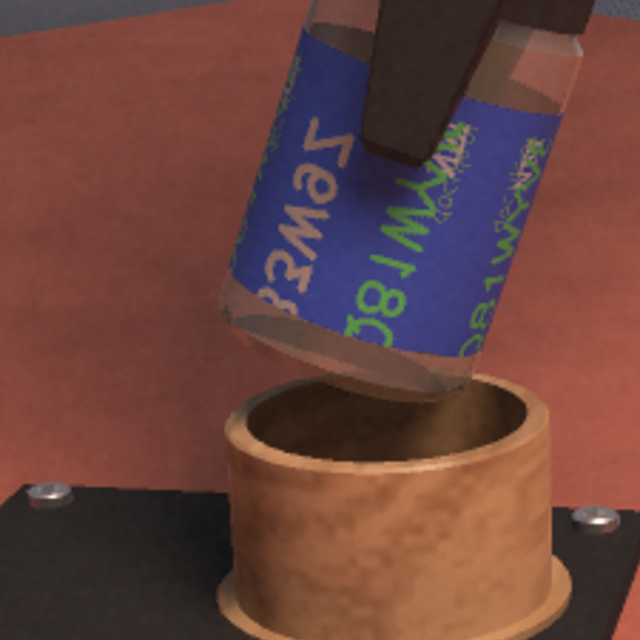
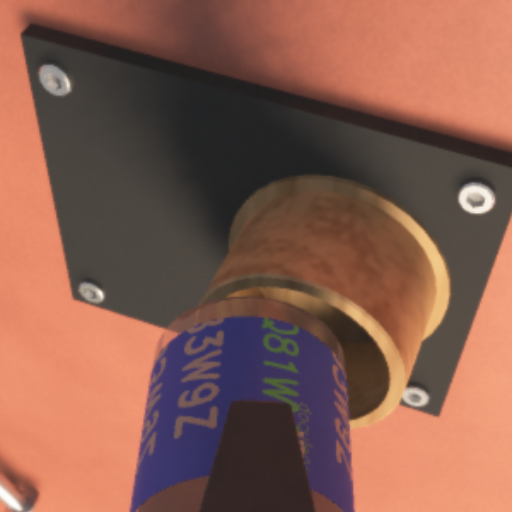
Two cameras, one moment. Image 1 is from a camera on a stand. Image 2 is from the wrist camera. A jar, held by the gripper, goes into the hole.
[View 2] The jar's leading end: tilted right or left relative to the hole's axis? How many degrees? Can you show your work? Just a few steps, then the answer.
Leading end at (250, 360)
10 mm back along its center line: (247, 410)
If it were straight, that would be at (224, 411)
The difference has a component of 20.7 px right
At about 7.1 px/mm, that's 20.7 / 7.1 = 2.9 mm
Its tail end leans asin(2.9 / 10) = 17° that way, so its leading end points left
So: left, 17°
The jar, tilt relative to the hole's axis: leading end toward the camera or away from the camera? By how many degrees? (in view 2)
away, 11°
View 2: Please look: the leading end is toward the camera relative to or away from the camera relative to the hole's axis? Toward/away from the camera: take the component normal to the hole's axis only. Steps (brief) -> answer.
View 2: leading end at (250, 360), hole at (296, 359)
View 1: leading end at (339, 357), hole at (386, 415)
Let g be the gap along the axis, d the offset away from view 2's camera, and s the offset to the right in view 2
s ≈ -6.2 mm
In view 2 it looks 2.9 mm out along the axis: 0.79 g + 0.61 d + 0.02 s = 2.9
In view 1 it looks 6.3 mm out along the axis: 0.95 g - 0.28 d - 0.14 s = 6.3
Solving: g = 5.2 mm, d = -1.8 mm
So: toward
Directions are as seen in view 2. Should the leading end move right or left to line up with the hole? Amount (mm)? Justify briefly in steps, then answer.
Leading end at (250, 360), hole at (296, 359)
Gap along the axis ≈ 5.2 mm
Pushed straight in, it lands at (262, 335)
Its miss has a component of 41.0 px left
Scale that way ≈ 6.56 px/mm
Offset = 41.0 / 6.56 = 6.2 mm
So: right, 6.2 mm
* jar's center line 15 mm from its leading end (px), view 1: (382, 225)
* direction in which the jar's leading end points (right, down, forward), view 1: [-0.30, 0.90, 0.30]
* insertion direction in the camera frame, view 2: [0.34, -0.75, 0.56]
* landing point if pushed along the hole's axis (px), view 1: (341, 404)
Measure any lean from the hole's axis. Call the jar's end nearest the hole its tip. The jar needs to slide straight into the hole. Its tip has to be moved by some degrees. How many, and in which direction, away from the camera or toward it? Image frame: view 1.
2 degrees, away from the camera.
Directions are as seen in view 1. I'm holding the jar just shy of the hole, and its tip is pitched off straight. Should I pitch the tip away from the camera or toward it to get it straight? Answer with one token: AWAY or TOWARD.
AWAY
